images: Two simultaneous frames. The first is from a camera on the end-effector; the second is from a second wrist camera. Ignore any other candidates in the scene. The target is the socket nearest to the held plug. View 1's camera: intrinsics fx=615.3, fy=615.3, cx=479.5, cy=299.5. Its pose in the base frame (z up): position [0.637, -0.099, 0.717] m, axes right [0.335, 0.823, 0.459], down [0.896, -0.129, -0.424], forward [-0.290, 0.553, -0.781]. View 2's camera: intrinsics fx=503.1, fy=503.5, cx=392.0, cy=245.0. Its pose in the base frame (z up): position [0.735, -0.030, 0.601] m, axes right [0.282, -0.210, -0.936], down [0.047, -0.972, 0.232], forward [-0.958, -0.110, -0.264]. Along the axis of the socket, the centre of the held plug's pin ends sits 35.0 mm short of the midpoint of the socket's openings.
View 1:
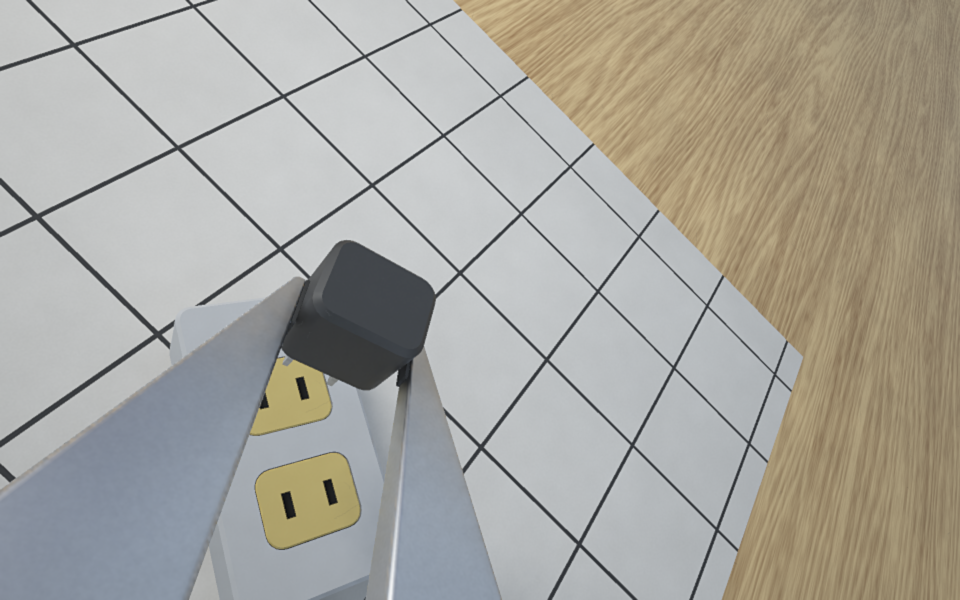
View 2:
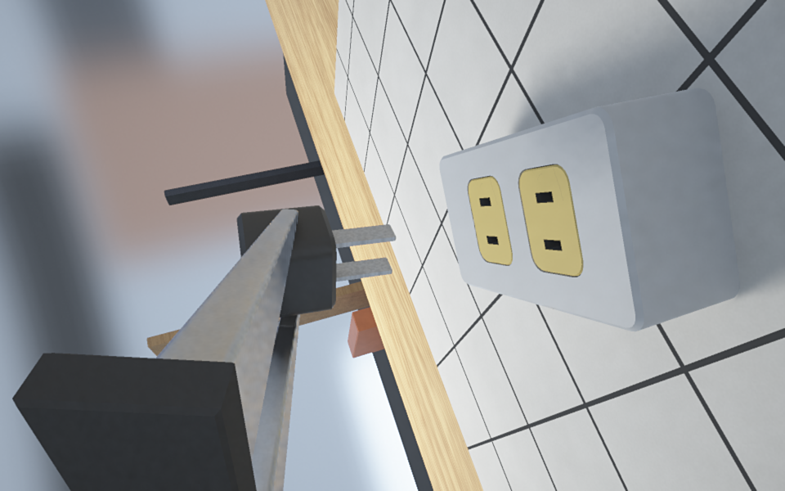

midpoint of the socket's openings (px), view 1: (282, 392)
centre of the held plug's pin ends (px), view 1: (310, 365)
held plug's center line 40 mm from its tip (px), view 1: (375, 301)
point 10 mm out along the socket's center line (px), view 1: (289, 382)
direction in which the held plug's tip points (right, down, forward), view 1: [-0.55, 0.43, 0.71]
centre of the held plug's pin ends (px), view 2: (391, 249)
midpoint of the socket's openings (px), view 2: (488, 221)
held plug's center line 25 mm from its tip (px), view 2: (308, 259)
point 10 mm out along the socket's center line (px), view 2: (461, 228)
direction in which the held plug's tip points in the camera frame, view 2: [0.95, -0.12, 0.28]
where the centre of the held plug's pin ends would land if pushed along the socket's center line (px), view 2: (494, 223)
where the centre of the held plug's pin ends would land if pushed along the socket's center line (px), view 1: (283, 404)
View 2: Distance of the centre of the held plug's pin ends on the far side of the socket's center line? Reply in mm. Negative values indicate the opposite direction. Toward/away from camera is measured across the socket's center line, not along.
-4
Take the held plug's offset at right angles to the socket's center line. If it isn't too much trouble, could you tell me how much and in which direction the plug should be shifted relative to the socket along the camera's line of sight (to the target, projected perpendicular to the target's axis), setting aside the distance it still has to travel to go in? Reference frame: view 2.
4 mm away from the camera
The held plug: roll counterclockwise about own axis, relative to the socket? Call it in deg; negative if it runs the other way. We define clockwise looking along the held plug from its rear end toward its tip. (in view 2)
-35
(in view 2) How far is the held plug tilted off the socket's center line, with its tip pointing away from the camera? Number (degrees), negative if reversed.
1
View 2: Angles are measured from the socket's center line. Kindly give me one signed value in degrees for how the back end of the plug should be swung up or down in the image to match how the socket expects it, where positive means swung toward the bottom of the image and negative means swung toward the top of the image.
+7°
